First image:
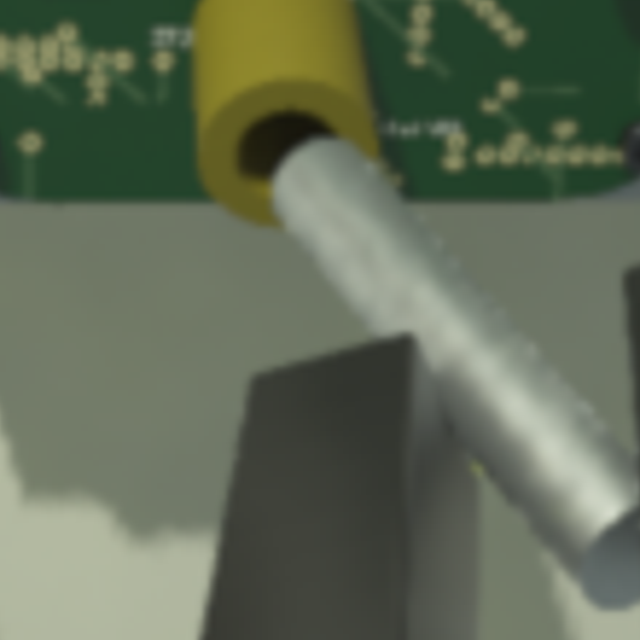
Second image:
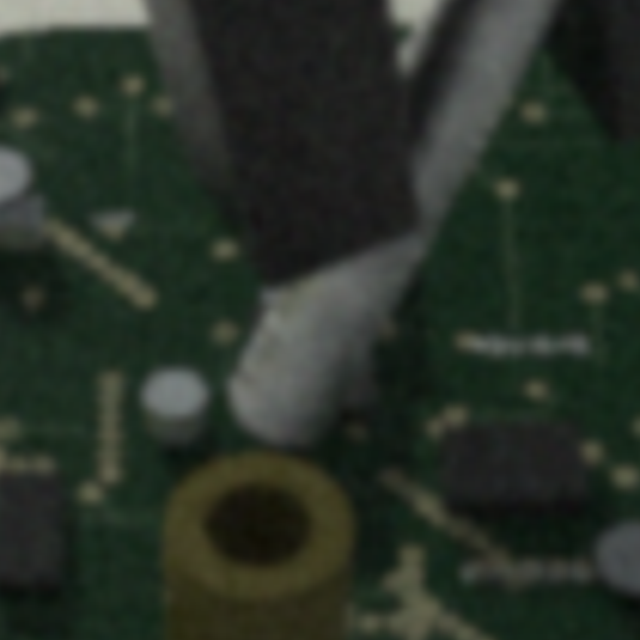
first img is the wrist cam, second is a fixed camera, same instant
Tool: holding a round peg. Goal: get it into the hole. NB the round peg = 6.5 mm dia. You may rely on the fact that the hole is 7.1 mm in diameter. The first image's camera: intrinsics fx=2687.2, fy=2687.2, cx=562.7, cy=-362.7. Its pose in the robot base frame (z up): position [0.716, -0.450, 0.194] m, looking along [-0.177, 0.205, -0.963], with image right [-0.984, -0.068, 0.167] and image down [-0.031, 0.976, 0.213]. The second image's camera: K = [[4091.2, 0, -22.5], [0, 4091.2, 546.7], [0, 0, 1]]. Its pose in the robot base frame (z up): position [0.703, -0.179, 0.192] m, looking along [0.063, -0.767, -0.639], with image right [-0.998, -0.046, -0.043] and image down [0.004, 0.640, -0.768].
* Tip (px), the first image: (319, 185)
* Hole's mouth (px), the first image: (288, 154)
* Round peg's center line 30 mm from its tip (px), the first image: (549, 456)
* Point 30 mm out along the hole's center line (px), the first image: (319, 457)
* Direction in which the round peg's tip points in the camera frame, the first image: [-0.49, -0.33, 0.81]
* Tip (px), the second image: (279, 405)
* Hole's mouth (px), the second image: (258, 525)
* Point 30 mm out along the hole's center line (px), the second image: (259, 192)
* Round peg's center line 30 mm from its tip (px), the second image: (466, 56)
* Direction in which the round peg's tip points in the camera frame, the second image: [-0.30, 0.64, 0.71]
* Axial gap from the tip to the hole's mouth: 8 mm
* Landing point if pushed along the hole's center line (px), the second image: (278, 488)
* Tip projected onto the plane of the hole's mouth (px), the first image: (311, 115)
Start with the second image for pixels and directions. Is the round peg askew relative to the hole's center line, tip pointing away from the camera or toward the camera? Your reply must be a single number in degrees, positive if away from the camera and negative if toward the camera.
-4
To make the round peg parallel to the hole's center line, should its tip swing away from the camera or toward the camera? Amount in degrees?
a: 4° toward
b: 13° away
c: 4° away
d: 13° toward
c
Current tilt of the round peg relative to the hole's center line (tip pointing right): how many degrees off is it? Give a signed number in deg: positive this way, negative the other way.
-20
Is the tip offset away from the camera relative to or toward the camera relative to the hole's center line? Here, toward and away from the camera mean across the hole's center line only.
Away
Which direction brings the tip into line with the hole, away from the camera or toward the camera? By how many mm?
Toward, 3 mm
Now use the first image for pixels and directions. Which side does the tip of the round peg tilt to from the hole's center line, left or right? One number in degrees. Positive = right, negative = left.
-21
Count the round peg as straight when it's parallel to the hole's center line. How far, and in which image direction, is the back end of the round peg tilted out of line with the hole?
21° to the right
